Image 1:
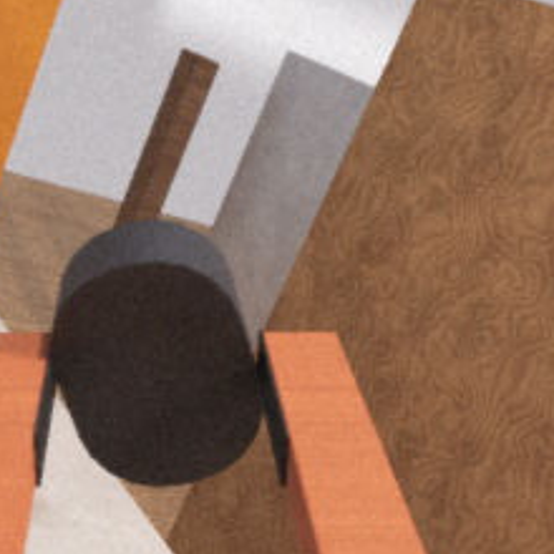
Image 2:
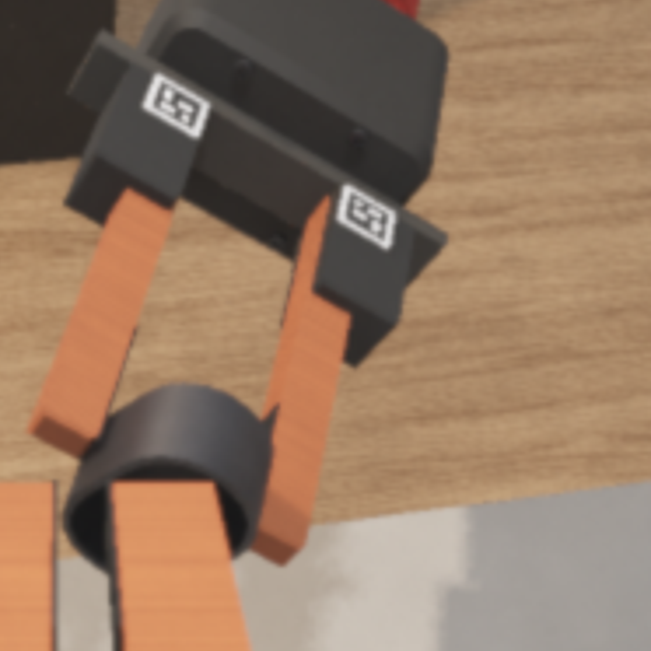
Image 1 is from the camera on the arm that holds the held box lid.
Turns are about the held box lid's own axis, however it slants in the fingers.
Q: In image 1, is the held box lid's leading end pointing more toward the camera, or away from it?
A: away
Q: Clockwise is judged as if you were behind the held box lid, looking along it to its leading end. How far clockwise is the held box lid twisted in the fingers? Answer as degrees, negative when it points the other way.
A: -17
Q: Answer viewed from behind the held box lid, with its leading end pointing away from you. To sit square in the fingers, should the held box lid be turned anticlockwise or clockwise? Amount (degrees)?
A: clockwise, 17 degrees
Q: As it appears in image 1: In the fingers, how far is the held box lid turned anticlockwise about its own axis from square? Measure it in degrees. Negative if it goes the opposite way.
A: 17
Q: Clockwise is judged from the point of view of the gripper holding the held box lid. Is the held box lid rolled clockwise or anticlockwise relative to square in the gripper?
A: anticlockwise
